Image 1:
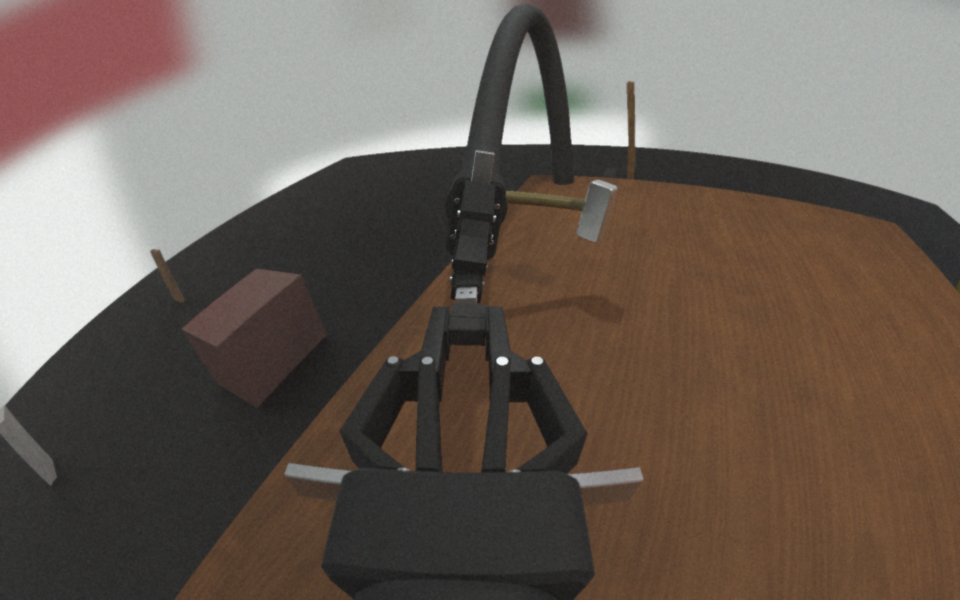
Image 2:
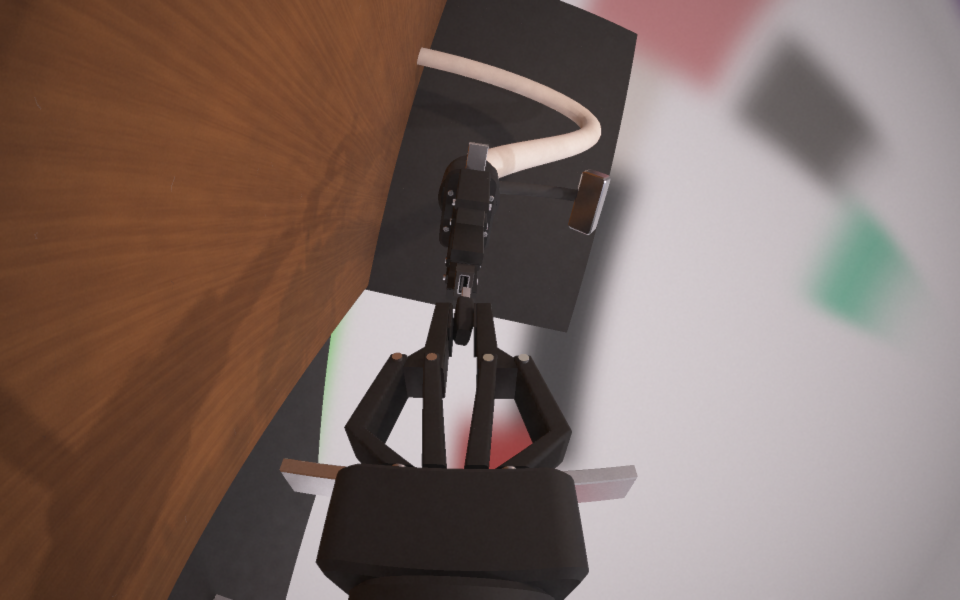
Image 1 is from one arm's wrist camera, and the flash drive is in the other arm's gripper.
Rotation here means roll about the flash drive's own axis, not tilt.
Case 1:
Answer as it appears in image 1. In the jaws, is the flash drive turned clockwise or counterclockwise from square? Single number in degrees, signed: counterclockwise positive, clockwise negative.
12
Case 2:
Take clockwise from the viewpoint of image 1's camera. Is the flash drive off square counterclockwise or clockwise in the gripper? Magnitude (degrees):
12 deg counterclockwise
